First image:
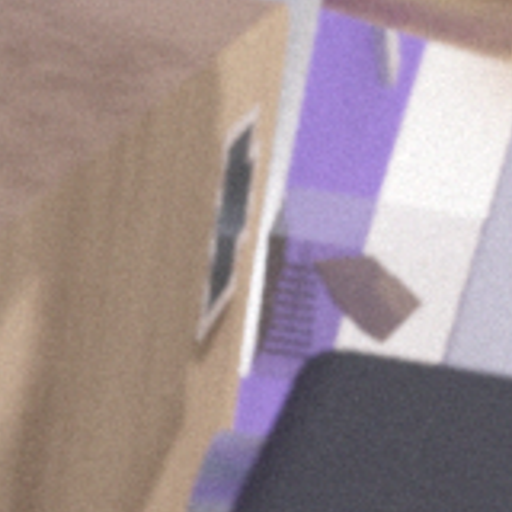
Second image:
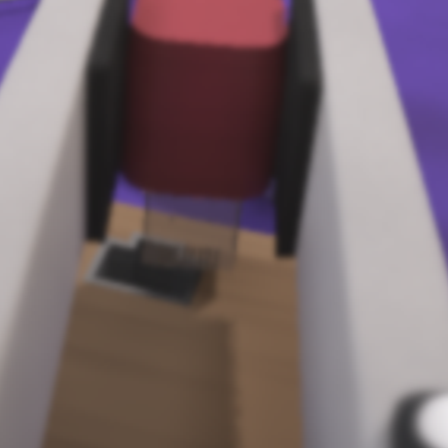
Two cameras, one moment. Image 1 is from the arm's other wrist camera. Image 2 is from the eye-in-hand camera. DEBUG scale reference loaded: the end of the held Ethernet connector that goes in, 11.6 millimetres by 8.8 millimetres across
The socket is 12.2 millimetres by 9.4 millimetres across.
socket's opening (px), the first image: (229, 216)
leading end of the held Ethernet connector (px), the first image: (269, 279)
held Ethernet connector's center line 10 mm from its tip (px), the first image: (409, 302)
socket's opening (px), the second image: (145, 270)
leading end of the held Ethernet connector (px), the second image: (188, 252)
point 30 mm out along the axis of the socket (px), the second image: (157, 82)
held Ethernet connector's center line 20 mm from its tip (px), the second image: (200, 130)
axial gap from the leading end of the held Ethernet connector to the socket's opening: 3 mm
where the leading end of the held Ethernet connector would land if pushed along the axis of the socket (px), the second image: (187, 267)
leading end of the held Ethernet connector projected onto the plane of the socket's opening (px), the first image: (228, 272)

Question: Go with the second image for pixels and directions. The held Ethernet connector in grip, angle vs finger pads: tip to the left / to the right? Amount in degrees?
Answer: 0°

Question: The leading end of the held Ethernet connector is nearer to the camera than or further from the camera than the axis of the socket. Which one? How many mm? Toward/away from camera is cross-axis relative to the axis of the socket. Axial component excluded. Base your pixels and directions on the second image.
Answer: 1 mm further

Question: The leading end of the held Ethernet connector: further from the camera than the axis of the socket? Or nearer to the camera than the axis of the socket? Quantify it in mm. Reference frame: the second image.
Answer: 1 mm further

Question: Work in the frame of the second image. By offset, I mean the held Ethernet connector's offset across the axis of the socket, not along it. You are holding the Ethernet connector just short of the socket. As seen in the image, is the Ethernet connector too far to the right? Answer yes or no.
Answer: Yes

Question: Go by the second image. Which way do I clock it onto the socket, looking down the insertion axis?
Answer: Clockwise

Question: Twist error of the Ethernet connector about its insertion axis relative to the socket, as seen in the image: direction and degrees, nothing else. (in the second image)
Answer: counterclockwise 12°
